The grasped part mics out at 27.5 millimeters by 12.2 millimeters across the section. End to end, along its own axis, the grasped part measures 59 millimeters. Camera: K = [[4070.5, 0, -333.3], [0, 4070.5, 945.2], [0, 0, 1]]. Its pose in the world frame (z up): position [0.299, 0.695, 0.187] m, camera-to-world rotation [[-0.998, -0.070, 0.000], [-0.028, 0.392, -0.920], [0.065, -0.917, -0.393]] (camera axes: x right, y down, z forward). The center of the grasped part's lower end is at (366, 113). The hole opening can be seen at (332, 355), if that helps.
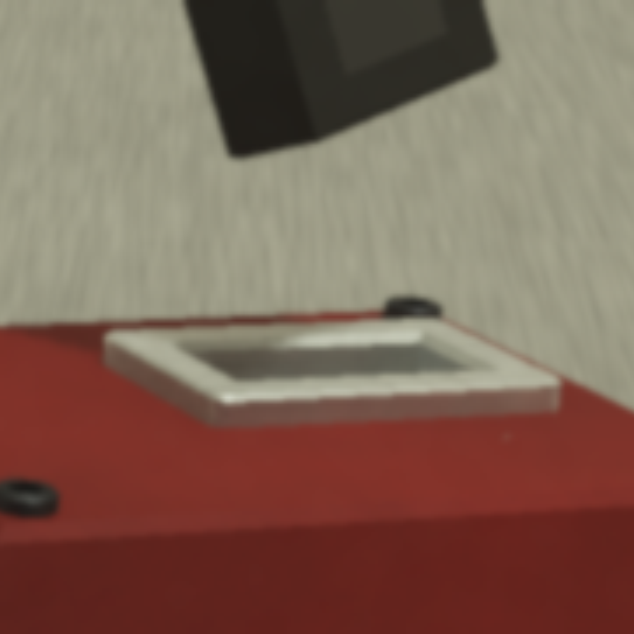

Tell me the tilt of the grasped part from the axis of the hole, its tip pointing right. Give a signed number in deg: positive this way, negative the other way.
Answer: 23
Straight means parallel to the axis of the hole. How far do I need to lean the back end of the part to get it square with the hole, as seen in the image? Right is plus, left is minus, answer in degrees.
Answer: 23°
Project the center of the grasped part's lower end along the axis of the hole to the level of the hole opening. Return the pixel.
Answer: (334, 349)
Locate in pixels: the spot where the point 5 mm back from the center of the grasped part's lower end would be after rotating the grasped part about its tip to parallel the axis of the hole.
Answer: (372, 63)
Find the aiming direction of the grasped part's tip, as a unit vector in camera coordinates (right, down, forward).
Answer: [0.31, 0.92, 0.23]
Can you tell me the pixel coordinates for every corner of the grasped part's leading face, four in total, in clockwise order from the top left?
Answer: (238, 160), (412, 86), (492, 67), (317, 142)
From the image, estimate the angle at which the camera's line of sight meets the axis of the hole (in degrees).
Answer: 76
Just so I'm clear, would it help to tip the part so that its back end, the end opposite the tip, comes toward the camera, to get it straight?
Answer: Yes
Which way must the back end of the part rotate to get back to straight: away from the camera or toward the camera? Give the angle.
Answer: Toward the camera, 5°
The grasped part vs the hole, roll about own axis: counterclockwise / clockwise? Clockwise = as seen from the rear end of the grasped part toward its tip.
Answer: counterclockwise
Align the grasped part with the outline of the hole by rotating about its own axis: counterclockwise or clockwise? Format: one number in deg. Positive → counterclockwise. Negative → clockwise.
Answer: -17
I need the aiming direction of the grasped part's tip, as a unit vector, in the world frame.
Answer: [-0.38, 0.14, -0.92]
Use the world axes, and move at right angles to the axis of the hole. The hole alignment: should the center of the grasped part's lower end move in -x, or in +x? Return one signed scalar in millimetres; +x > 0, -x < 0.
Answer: 0.5
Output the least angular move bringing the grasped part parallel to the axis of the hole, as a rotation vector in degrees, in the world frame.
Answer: [-8, -22, 0]
